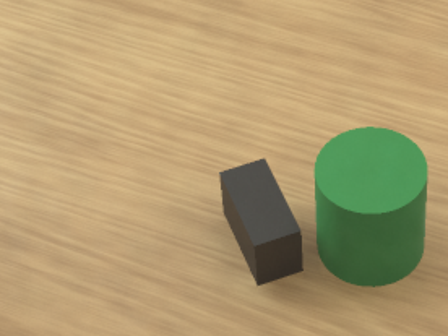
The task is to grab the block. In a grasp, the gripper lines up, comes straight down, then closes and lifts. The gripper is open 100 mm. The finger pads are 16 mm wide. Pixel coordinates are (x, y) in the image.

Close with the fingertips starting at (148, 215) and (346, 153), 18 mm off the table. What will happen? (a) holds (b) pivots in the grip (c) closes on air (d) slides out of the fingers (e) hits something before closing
a
